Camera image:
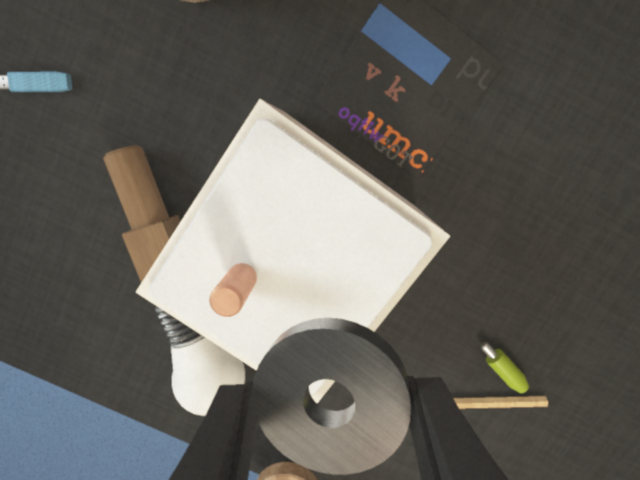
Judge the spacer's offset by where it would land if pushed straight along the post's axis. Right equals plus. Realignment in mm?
-39.6 mm
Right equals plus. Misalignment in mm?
39.6 mm
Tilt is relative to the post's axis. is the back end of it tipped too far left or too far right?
left
